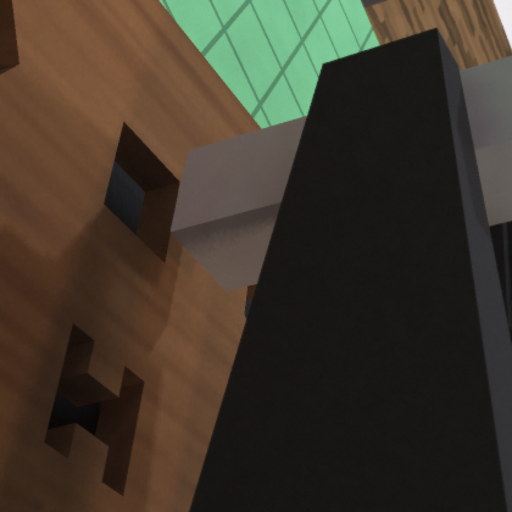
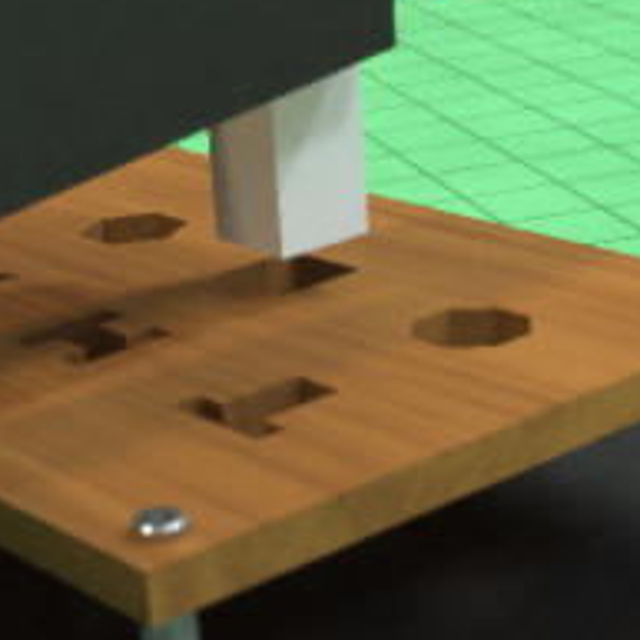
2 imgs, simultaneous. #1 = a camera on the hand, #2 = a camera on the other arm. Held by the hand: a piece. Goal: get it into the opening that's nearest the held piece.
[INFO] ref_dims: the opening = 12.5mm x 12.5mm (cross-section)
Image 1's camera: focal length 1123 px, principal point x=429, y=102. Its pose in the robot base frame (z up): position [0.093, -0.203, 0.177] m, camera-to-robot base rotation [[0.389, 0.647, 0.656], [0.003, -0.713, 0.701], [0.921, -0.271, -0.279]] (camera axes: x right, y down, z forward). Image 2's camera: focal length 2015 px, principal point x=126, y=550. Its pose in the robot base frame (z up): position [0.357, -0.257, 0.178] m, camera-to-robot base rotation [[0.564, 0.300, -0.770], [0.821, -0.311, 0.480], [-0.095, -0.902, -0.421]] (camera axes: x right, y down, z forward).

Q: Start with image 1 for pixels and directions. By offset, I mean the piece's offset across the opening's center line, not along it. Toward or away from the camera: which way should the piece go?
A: Toward the camera
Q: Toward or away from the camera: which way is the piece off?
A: Away from the camera
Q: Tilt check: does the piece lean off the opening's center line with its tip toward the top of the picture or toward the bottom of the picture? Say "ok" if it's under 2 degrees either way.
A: ok
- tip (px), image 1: x=206, y=220
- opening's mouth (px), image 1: x=144, y=192
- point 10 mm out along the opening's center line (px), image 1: x=217, y=170
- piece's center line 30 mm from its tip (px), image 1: x=439, y=157
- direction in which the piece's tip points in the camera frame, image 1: [-0.92, 0.26, 0.29]
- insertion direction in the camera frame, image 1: [-0.92, 0.27, 0.28]
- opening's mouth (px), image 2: x=286, y=273
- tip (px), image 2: x=291, y=235
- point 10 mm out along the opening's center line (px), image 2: x=280, y=190
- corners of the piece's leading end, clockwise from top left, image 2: x=217, y=239, x=300, y=213, x=367, y=232, x=282, y=259
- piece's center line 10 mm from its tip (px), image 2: x=285, y=149
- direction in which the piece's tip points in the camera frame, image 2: [0.10, 0.90, 0.43]
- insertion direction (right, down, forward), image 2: [0.10, 0.90, 0.42]
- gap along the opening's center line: 0.006 m
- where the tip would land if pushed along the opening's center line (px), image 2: x=294, y=286
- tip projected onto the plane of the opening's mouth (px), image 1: x=163, y=233
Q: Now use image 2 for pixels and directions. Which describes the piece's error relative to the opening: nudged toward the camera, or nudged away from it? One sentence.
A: It's nudged toward the camera.
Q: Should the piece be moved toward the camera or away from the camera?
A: away from the camera
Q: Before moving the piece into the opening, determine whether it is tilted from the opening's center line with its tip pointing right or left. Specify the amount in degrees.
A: right, 0.4 degrees
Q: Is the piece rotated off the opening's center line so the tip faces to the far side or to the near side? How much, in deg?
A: far side, 0.3 degrees
